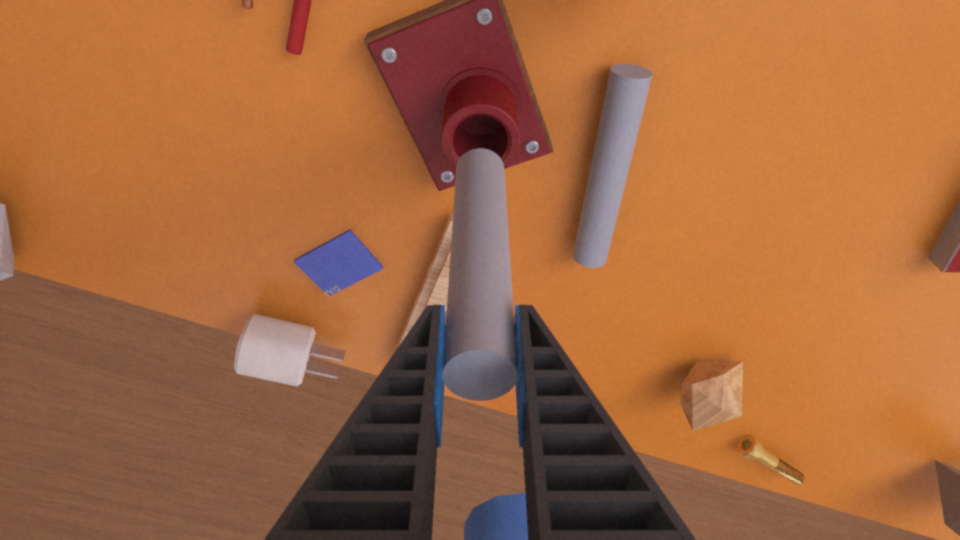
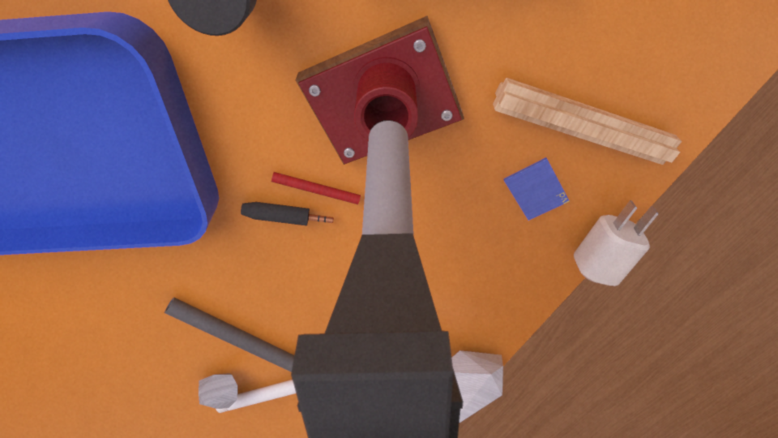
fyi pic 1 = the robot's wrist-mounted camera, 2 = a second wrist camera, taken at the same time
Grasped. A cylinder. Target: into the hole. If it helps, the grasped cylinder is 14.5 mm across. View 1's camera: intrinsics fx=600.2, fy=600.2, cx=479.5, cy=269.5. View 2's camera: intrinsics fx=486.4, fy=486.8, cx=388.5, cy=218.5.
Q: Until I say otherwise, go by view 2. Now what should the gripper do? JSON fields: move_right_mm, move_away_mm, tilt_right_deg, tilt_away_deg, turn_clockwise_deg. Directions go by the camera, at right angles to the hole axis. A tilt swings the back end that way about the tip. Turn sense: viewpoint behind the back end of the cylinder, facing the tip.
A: {"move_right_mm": -0.9, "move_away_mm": 0.0, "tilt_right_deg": 0, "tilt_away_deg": 0, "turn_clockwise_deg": 0}
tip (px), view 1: (480, 170)
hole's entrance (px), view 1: (480, 142)
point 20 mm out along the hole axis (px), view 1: (480, 173)
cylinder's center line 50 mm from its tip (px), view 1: (480, 274)
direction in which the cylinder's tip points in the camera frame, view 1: [0.00, -0.62, 0.79]
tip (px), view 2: (388, 138)
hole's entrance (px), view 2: (386, 118)
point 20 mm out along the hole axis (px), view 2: (385, 143)
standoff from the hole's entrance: 16.5 mm
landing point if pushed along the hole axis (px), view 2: (388, 118)
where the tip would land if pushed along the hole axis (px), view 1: (480, 145)
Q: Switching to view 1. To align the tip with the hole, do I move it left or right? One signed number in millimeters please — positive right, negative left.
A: 0.1
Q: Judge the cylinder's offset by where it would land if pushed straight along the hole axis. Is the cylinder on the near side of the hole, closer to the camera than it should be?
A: No
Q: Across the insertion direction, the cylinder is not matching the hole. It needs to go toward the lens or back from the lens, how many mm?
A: Toward the lens, 0.9 mm.
